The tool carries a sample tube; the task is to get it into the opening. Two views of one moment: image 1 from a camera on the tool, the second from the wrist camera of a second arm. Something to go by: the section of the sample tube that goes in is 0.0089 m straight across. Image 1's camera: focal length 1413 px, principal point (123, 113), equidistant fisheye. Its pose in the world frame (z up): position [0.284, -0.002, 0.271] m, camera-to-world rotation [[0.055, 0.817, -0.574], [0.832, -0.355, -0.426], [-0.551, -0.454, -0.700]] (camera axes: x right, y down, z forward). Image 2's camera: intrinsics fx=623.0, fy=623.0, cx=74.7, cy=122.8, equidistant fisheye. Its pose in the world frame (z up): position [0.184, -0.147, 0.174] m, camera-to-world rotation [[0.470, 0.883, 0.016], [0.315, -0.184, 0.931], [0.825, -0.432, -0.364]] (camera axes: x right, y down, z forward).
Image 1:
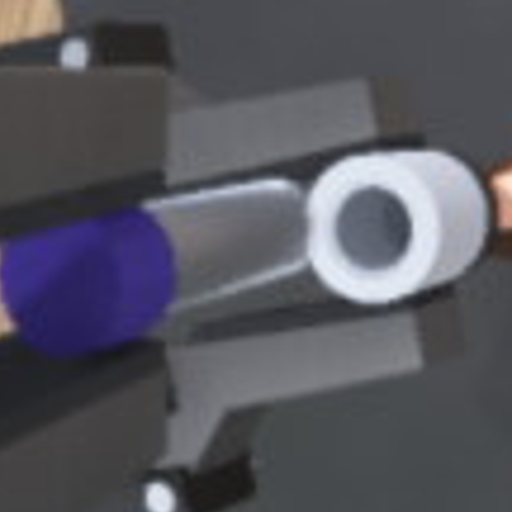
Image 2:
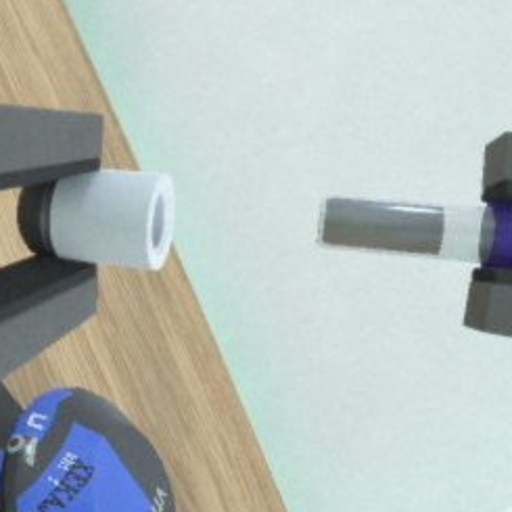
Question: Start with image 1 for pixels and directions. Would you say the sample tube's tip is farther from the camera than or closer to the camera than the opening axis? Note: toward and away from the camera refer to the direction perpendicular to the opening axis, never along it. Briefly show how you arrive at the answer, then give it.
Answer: Image 1: tip at (281, 226), opening at (370, 229)
Image 2: tip at (319, 219), opening at (161, 221)
Let g be the gap along the axis, d the offset away from image 1's camera, and s the offset downward in image 1
s ≈ -2.0 mm
In image 1 it looks 8.1 mm out along the axis: 0.4 g + 0.92 d + 0.01 s = 8.1
In image 2 it looks 25.6 mm out along the axis: 0.96 g - 0.26 d + 0.05 s = 25.6
Solving: g = 26.1 mm, d = -2.5 mm
=> Closer
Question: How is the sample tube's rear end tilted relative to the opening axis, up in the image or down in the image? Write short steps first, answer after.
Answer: Tip at (281, 226)
30 mm back along its center line: (104, 270)
If it were straight, that would be at (103, 257)
The difference has a component of 13.2 px down in the image
At about 13.23 px/mm, that's 13.2 / 13.23 = 1.0 mm
Its rear end leans asin(1.0 / 30) = 2° that way, so its tip points up in the image
=> Down
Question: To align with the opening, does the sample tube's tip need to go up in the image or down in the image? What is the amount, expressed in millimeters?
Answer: 2.0 mm down
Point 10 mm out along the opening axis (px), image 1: (332, 237)
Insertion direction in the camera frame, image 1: [0.54, -0.01, 0.84]
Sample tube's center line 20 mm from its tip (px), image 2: (439, 231)
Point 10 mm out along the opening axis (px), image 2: (220, 227)
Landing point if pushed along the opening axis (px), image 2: (166, 207)
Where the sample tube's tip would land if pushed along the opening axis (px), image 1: (386, 207)
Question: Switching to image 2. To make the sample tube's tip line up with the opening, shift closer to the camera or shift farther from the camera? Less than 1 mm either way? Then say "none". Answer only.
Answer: Closer
